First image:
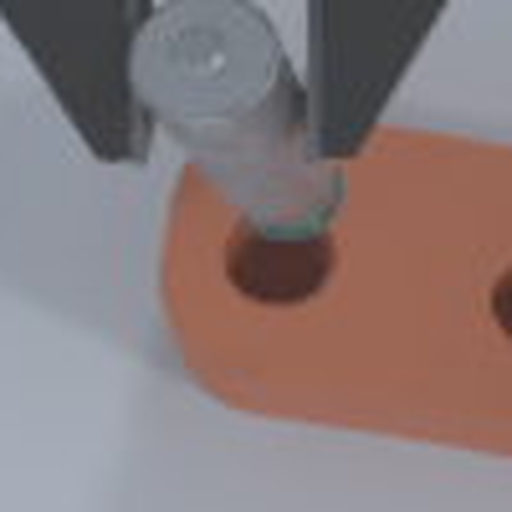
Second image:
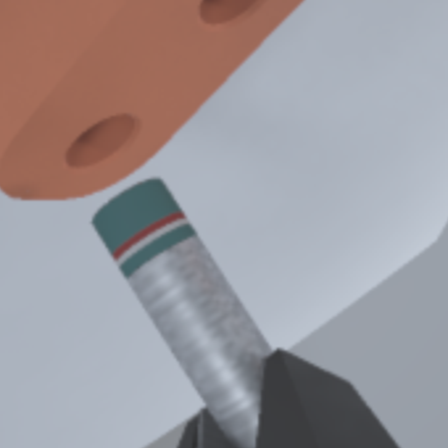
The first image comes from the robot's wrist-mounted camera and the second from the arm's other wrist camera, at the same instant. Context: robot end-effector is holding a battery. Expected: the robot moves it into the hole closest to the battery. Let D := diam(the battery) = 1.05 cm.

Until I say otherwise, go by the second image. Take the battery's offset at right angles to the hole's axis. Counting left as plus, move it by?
-1.4 mm
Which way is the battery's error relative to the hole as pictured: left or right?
Left
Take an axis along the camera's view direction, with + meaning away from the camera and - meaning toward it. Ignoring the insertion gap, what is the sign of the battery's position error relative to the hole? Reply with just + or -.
-
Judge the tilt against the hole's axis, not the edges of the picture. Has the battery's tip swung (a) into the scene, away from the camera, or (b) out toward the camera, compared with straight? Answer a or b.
b
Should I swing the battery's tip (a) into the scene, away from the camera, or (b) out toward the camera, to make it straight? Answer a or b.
a
